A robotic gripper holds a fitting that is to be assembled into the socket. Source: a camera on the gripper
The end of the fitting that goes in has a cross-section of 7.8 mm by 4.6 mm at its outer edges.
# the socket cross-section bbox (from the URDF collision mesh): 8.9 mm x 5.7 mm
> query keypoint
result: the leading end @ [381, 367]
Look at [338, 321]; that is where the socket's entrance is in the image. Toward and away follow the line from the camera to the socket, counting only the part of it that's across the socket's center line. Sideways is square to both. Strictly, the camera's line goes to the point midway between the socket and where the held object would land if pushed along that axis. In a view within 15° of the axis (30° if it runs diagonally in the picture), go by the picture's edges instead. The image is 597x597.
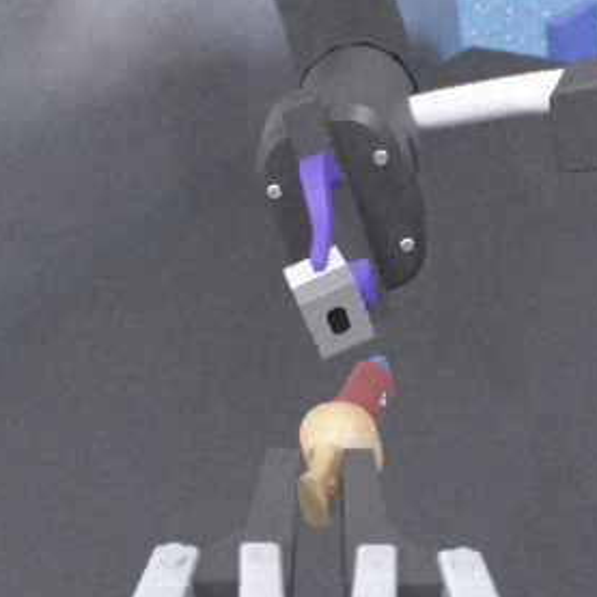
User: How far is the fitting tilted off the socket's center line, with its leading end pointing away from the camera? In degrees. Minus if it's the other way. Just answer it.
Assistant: 17
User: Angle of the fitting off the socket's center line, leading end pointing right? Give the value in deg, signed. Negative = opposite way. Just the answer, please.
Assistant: 26
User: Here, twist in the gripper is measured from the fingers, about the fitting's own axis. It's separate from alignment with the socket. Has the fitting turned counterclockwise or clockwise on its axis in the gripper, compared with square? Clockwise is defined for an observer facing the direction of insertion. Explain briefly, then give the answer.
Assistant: Across its leading end, its midline runs from [375, 368] to [388, 366]
Square in the fingers, that would run from [374, 366] to [388, 368]
So it's rolled about 17° counterclockwise
Answer: Counterclockwise
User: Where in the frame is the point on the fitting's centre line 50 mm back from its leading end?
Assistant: [326, 475]
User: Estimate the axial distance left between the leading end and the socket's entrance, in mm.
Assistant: 28.2 mm
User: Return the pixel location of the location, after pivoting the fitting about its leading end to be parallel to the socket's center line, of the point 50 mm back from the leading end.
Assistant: [446, 489]
